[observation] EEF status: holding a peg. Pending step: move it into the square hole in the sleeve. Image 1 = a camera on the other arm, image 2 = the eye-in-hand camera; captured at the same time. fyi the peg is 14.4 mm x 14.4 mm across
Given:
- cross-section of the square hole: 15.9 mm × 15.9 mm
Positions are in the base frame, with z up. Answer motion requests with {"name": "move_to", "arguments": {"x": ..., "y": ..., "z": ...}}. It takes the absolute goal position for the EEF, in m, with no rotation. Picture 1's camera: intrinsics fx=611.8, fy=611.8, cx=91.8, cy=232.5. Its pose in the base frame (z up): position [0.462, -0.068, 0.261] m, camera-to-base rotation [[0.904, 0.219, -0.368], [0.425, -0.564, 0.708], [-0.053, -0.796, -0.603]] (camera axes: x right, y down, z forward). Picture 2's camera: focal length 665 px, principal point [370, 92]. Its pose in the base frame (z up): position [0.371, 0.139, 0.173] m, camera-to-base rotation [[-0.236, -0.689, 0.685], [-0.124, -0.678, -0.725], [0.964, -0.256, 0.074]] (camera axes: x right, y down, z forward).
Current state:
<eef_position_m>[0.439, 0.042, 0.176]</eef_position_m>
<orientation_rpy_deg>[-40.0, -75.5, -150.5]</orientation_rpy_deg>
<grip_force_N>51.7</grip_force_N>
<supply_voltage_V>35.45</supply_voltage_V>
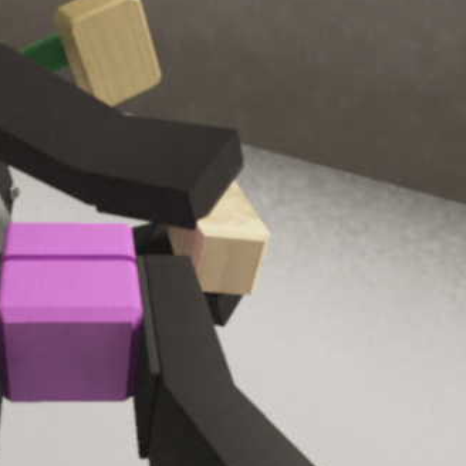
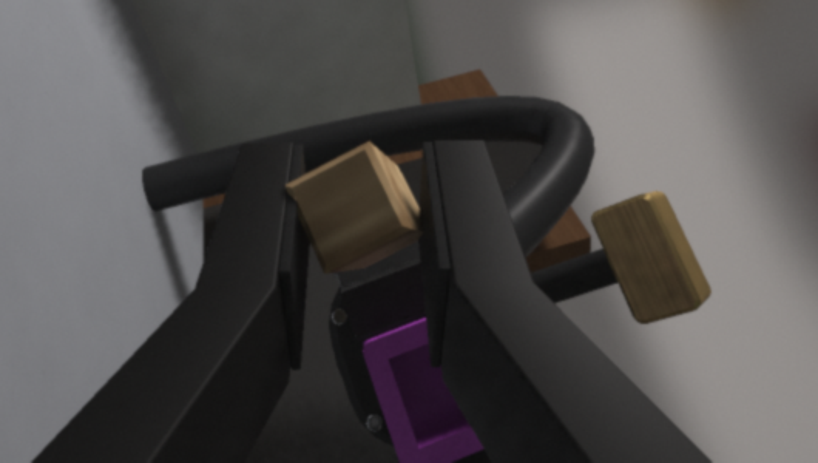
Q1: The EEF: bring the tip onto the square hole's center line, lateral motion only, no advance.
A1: {"name": "move_to", "arguments": {"x": 0.410, "y": 0.027, "z": 0.179}}

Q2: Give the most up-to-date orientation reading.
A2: [-40.0, -75.5, -150.5]

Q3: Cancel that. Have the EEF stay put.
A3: {"name": "move_to", "arguments": {"x": 0.439, "y": 0.042, "z": 0.176}}
